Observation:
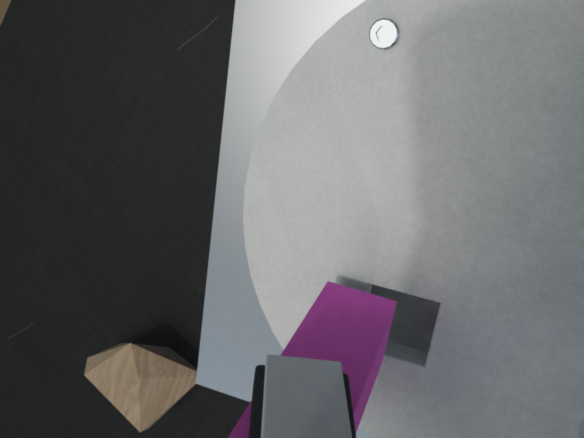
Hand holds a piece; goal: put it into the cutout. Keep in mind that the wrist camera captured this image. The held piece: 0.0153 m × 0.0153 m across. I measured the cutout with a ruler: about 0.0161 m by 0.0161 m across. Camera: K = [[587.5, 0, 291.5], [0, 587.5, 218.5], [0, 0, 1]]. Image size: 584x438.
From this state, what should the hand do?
Tilt the piece's back end 6° toward the viewer, pivoting on its tip. Move the piece 8.6 mm to the right. Then push it straight in.
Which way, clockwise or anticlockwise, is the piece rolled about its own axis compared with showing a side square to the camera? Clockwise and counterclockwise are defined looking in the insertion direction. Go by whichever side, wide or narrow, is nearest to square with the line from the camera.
Anticlockwise
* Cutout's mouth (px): [396, 325]
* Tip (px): [355, 320]
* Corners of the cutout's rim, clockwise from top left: [368, 283], [440, 303], [424, 366], [356, 346]
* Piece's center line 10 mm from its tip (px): [343, 345]
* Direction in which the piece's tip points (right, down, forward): [0.34, -0.36, 0.87]
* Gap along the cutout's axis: 6.1 mm
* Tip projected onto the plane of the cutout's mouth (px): [361, 309]
